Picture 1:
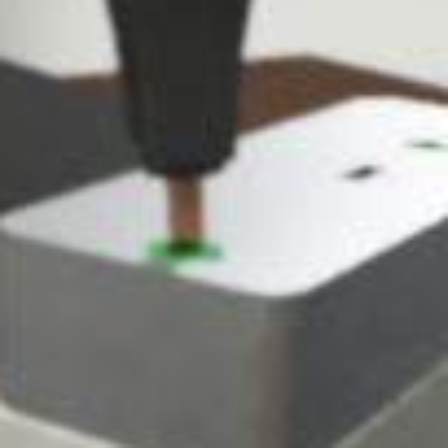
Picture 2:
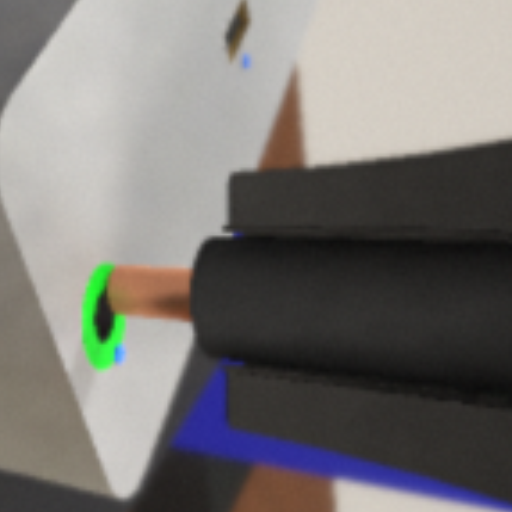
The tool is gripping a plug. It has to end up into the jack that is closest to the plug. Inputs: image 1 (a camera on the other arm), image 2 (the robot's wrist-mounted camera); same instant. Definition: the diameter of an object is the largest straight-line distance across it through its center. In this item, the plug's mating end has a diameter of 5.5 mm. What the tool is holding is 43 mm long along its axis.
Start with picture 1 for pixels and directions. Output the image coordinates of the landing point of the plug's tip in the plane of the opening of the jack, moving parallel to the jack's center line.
(186, 243)

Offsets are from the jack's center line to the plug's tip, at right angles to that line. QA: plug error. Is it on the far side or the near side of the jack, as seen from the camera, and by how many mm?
Far side, 3.1 mm

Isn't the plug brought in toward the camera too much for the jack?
No

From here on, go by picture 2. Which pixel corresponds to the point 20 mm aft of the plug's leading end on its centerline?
(312, 303)

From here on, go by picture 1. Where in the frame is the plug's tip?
(187, 241)

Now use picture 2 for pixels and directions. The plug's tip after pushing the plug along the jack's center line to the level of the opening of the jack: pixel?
(110, 289)

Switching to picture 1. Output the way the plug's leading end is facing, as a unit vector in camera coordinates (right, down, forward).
[0.01, 0.97, 0.26]

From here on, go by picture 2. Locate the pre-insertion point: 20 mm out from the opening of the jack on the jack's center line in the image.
(310, 340)

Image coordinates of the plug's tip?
(113, 289)

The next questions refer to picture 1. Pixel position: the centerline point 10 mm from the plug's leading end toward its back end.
(184, 176)

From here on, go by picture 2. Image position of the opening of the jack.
(104, 316)

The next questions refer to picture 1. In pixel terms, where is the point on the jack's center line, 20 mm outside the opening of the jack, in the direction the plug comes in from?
(190, 116)

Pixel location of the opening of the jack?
(183, 249)
